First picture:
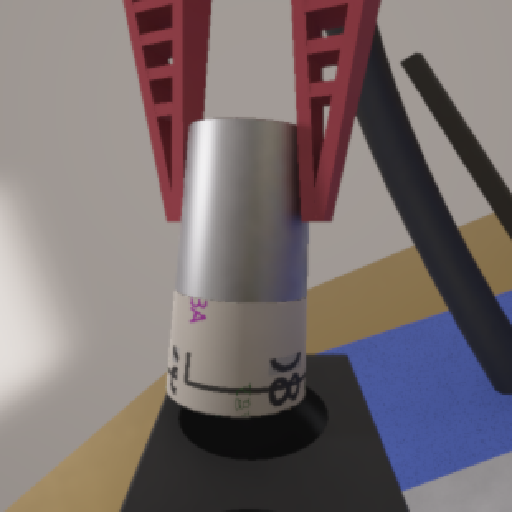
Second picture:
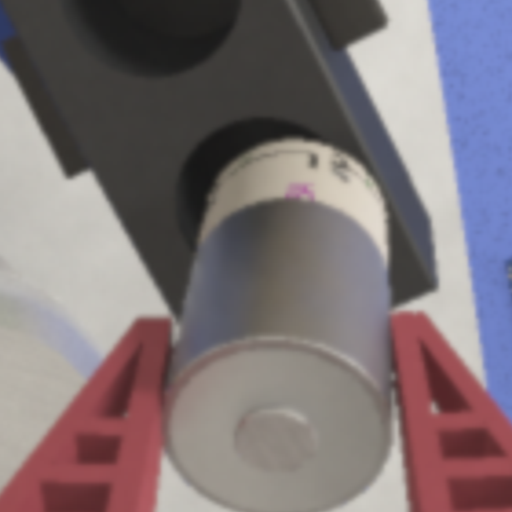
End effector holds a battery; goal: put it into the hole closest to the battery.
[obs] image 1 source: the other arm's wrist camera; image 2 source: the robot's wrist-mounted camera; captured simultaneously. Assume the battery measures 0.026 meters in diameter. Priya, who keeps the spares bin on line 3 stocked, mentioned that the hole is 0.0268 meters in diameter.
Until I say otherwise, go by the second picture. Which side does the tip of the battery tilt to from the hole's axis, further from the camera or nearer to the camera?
Nearer

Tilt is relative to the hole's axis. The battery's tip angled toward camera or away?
toward

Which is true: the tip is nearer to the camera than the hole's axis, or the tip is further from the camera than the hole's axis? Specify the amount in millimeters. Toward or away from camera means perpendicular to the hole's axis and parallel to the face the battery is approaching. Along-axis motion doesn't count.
Further, 0.6 mm

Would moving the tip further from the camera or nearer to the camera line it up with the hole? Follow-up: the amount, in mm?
Nearer, 0.6 mm

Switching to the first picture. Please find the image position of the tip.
(235, 389)

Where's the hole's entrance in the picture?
(253, 410)

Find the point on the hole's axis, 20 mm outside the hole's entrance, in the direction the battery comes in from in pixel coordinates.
(253, 296)

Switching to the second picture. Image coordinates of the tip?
(296, 221)

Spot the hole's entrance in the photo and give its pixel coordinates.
(264, 205)

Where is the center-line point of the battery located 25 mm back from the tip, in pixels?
(287, 314)

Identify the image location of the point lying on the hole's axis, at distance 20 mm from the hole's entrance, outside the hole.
(250, 254)

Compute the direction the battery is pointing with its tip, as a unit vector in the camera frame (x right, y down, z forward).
[0.05, -0.38, 0.92]

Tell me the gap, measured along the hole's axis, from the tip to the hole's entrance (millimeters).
1.9 mm

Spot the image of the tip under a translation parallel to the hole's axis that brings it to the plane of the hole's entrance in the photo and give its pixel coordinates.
(297, 216)

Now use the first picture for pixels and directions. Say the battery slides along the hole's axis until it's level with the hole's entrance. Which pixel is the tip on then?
(235, 399)
